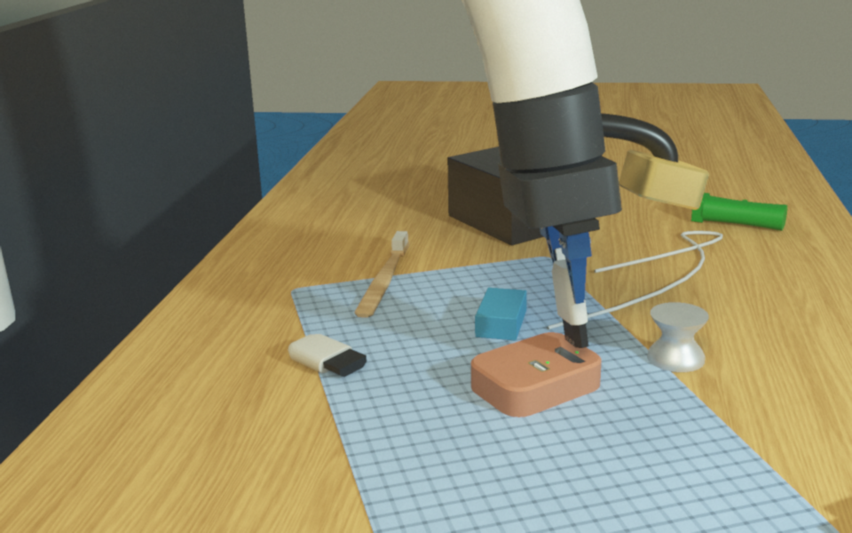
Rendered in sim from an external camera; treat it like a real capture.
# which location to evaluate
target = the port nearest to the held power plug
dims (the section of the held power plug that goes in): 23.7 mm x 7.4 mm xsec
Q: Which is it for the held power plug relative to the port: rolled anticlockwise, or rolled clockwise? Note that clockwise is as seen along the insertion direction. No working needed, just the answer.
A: clockwise
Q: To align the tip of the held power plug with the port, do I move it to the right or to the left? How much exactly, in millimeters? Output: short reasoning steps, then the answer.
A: Tip at (575, 342), port at (568, 355)
Gap along the axis ≈ 7.2 mm
Pushed straight in, it lands at (575, 352)
Its miss has a component of 6.8 px to the right
Scale that way ≈ 1.65 px/mm
Offset = 6.8 / 1.65 = 4.1 mm
=> 4.1 mm left
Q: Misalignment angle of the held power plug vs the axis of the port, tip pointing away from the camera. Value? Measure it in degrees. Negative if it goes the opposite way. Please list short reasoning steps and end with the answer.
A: If it were straight, the held power plug would be seen about 63° from end-on
It's seen about 69° from end-on
Its tail end leans 69 - 63 = 6° further from the camera, so its tip points nearer to the camera
=> -6
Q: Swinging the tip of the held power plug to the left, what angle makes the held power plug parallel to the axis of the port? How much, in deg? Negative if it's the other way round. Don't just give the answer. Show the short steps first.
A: Tip at (575, 342)
50 mm back along its center line: (565, 264)
If it were straight, that would be at (578, 266)
The difference has a component of 13.2 px to the left
At about 1.7 px/mm, that's 13.2 / 1.7 = 7.8 mm
Its tail end leans asin(7.8 / 50) = 9° that way, so its tip points to the right
=> +9
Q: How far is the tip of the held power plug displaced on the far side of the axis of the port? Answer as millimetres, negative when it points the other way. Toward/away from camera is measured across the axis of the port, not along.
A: +3.8
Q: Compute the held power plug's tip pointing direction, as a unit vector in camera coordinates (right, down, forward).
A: [0.16, 0.95, 0.25]
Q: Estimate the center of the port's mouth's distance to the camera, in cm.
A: 60.4 cm
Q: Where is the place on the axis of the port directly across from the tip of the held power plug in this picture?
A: (568, 345)
